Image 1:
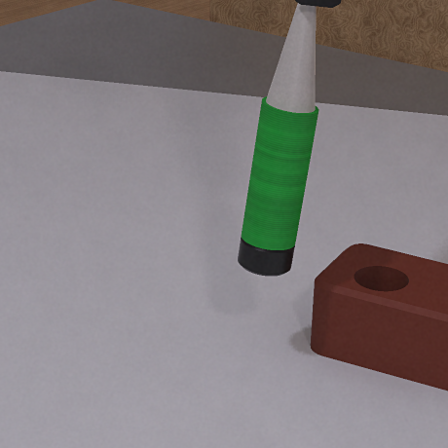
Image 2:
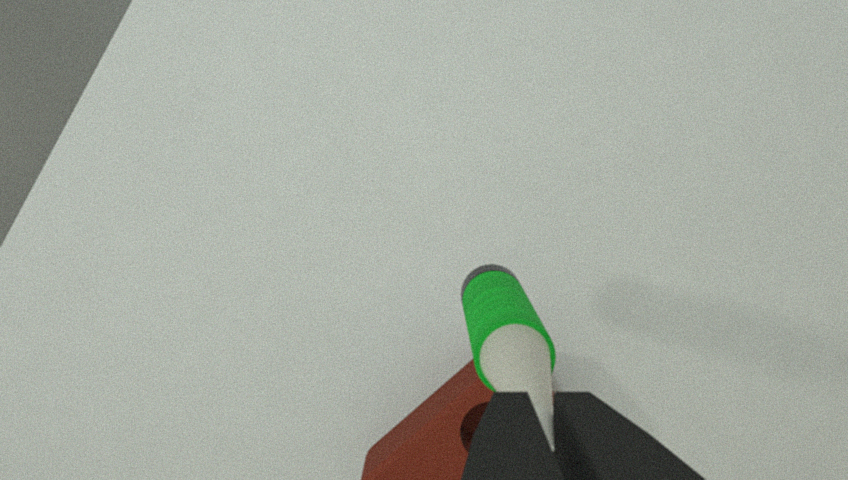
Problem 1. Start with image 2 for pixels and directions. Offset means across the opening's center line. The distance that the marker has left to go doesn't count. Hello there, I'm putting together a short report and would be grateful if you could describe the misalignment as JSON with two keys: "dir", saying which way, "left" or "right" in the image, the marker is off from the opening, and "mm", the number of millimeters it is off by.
{"dir": "left", "mm": 1.6}

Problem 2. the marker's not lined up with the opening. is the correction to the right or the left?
to the right

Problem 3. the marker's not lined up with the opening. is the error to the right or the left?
to the left

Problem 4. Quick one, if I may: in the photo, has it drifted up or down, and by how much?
Up, 44.2 mm

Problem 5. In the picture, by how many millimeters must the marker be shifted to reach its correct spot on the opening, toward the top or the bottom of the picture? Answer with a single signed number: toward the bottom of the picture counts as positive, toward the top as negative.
+44.2 mm

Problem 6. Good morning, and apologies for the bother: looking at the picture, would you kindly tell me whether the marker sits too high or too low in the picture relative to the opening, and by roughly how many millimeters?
Too high, by 44.2 mm

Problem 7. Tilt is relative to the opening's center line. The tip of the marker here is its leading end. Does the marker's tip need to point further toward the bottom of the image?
Yes

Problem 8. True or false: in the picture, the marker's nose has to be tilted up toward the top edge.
False
